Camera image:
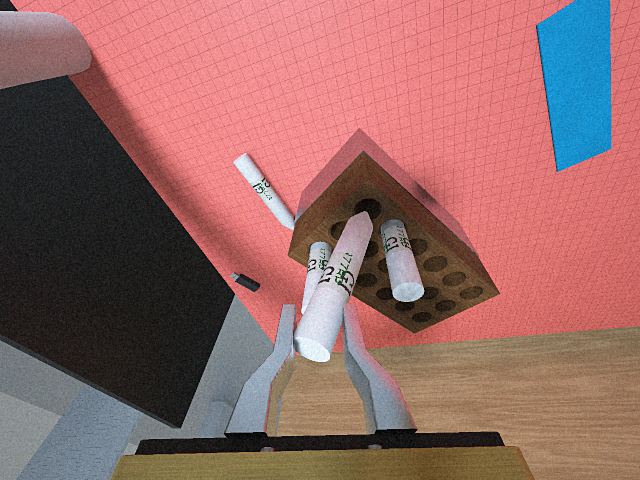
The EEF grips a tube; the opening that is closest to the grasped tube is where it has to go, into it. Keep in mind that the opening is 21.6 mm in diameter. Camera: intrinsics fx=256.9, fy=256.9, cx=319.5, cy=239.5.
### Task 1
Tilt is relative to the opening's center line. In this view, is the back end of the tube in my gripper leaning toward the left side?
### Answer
Yes

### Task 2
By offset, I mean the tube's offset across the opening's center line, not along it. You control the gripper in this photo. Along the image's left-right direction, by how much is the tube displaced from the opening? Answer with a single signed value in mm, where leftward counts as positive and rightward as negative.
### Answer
+2.6 mm
